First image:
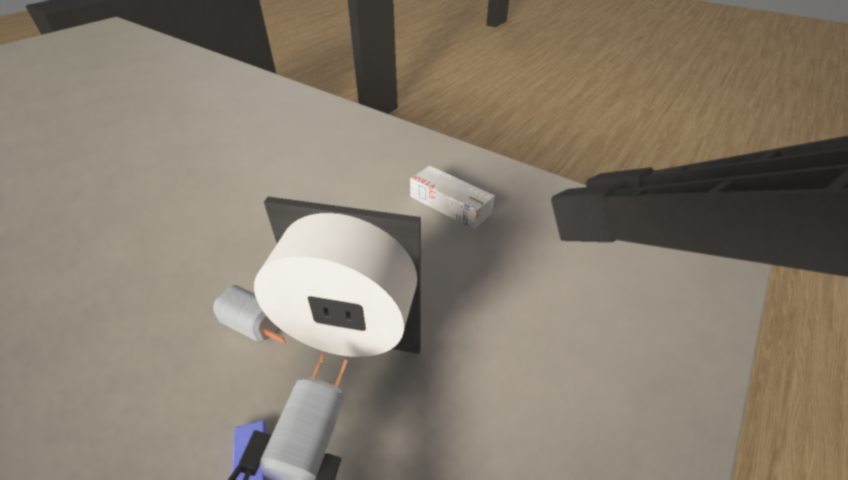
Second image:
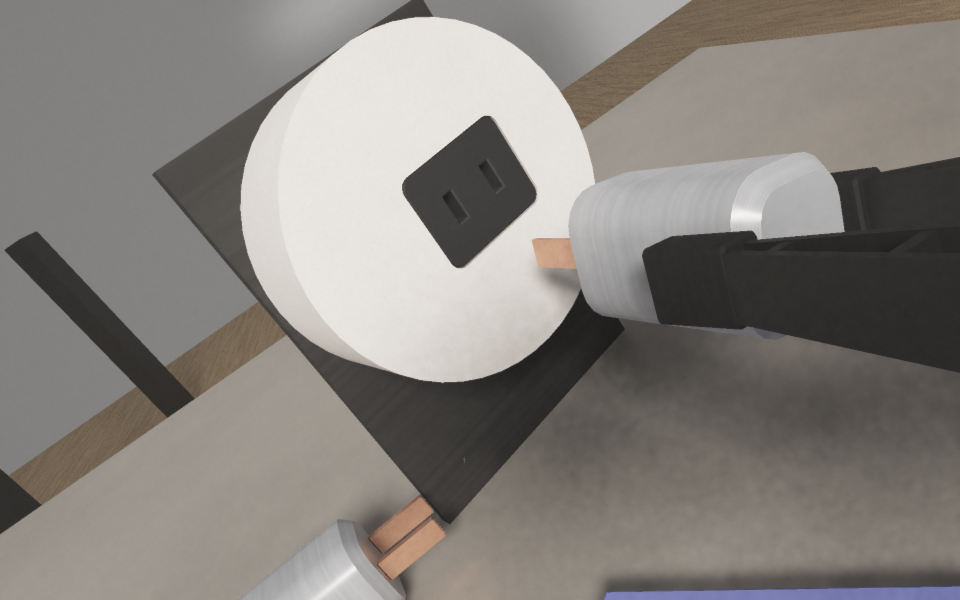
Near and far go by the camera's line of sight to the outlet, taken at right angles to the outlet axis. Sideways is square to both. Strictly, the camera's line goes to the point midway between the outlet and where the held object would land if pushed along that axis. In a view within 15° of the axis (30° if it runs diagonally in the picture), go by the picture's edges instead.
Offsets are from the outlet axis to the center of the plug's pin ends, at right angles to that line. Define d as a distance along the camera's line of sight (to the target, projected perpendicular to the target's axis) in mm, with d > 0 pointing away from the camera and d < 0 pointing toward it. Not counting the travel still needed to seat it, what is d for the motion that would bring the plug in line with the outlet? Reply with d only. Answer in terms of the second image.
-10.3
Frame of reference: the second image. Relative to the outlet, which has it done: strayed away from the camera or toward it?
away
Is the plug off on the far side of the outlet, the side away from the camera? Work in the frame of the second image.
Yes
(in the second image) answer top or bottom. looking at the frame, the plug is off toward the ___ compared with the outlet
bottom
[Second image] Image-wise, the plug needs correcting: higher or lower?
Higher
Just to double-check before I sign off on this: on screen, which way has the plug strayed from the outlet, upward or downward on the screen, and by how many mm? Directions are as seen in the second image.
Downward, 14.5 mm
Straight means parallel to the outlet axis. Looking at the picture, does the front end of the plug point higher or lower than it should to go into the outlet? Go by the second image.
higher
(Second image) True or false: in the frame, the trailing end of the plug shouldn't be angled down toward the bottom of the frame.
True
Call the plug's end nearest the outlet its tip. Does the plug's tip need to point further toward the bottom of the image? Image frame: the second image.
Yes
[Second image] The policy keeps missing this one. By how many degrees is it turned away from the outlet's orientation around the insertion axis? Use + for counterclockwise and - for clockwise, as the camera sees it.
-19°
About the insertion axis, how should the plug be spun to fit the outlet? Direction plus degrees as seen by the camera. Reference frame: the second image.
CCW 19°
